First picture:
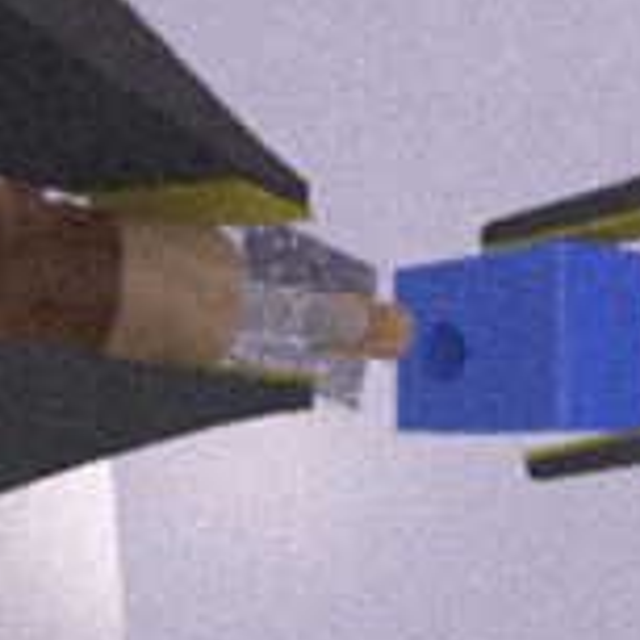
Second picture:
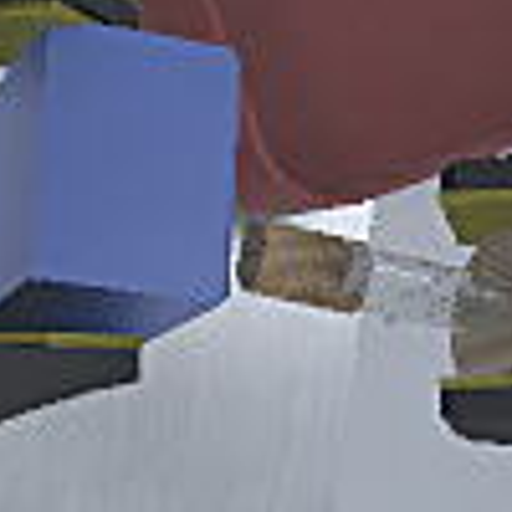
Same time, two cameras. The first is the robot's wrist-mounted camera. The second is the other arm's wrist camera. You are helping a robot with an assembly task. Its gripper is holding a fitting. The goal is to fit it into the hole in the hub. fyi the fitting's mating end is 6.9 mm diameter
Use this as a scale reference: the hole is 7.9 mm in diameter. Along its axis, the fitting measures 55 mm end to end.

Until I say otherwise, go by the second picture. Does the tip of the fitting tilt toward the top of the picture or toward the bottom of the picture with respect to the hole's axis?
up
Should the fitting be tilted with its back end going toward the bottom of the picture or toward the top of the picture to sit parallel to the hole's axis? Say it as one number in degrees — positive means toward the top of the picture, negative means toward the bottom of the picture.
4
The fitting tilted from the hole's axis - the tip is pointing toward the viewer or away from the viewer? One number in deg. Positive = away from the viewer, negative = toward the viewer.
1
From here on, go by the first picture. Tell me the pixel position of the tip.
(394, 331)
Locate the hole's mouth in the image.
(444, 353)
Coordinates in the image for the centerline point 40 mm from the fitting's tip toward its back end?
(78, 286)
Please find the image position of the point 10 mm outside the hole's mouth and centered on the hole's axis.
(378, 349)
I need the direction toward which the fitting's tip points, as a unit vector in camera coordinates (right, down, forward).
[0.85, 0.08, 0.52]
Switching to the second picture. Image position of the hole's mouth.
(156, 221)
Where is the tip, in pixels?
(250, 254)
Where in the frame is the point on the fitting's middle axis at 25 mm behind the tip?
(486, 307)
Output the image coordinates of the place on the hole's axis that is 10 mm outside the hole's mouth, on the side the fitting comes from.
(258, 237)
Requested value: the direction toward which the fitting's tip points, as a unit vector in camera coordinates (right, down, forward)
[-0.96, -0.18, -0.23]
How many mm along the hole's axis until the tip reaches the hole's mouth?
8.7 mm
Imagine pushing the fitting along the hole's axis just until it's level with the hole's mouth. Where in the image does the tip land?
(160, 240)
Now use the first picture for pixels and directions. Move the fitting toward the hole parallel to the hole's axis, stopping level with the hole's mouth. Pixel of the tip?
(450, 335)
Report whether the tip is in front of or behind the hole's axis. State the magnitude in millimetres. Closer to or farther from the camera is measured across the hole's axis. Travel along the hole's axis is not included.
in front, 1.0 mm
